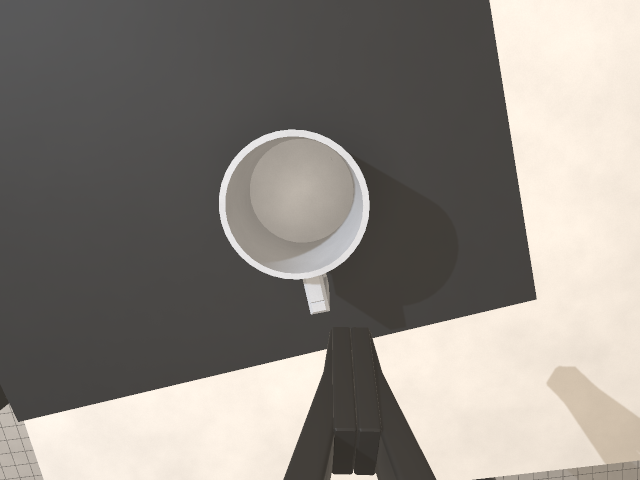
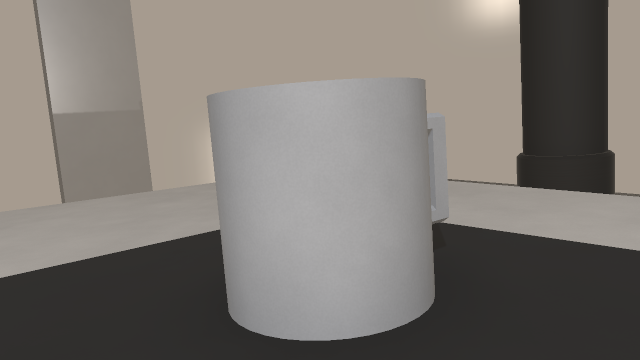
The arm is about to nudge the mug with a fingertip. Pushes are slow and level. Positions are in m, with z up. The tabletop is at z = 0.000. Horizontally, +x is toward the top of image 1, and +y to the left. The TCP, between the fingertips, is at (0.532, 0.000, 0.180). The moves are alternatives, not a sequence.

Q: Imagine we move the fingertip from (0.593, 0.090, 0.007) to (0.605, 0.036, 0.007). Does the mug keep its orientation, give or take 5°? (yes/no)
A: no

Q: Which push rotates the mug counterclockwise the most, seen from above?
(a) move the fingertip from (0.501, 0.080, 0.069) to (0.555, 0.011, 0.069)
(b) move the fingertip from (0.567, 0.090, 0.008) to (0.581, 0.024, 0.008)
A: (a)

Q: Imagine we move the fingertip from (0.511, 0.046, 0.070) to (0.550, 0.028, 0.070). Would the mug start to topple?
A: No.

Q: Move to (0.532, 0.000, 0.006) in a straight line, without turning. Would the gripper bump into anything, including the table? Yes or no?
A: Yes

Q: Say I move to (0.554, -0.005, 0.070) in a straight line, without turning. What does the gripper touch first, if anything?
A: The mug

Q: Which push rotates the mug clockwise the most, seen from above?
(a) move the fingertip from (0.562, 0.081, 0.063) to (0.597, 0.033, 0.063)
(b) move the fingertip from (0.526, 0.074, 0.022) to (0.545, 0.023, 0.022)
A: (a)
